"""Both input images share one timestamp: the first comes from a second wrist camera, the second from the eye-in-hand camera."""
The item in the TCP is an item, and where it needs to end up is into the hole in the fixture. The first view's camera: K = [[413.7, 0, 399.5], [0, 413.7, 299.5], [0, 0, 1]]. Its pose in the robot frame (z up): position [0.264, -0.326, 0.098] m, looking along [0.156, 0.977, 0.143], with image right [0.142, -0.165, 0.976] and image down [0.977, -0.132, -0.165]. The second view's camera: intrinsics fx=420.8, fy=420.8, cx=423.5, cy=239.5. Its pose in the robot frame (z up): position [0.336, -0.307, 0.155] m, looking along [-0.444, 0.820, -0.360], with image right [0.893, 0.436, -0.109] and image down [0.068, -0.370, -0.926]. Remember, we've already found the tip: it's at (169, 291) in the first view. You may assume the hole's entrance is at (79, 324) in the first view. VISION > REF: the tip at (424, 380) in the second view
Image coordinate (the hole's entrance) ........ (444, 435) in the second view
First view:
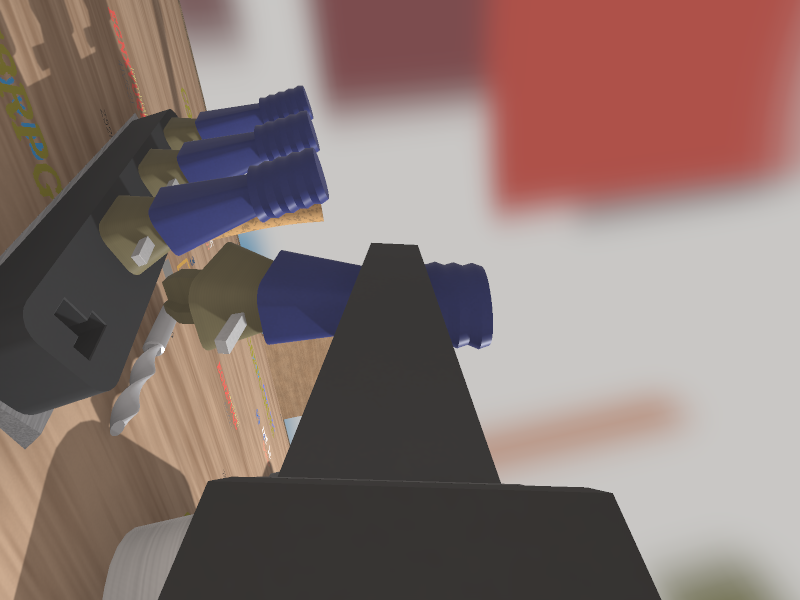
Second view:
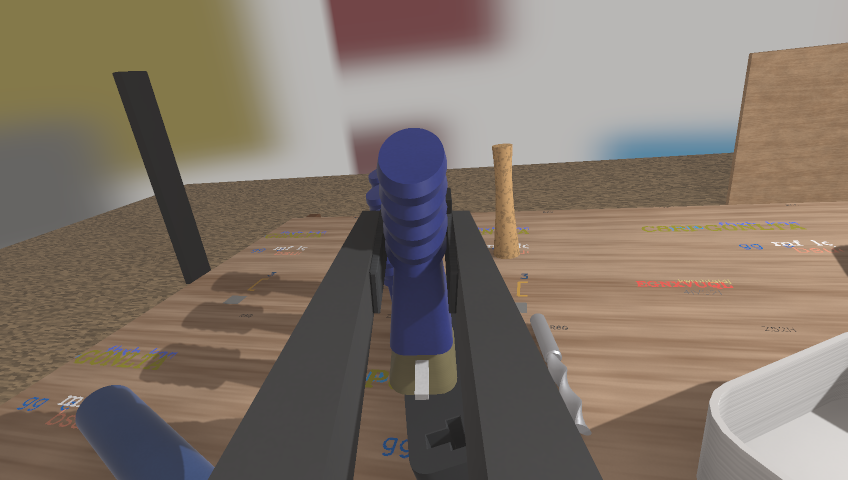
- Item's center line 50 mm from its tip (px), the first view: (340, 297)
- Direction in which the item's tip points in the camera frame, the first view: [-1.00, -0.04, 0.03]
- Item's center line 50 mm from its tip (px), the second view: (418, 279)
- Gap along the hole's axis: 26 mm
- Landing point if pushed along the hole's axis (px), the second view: (444, 430)
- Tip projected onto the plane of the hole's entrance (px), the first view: (83, 319)
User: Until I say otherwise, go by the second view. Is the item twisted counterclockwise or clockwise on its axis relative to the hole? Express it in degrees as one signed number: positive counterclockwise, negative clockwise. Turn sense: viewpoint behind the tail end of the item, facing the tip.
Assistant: -8
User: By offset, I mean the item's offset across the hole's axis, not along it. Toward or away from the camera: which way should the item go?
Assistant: Toward the camera
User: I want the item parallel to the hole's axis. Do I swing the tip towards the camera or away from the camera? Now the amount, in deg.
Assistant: Towards, 17°
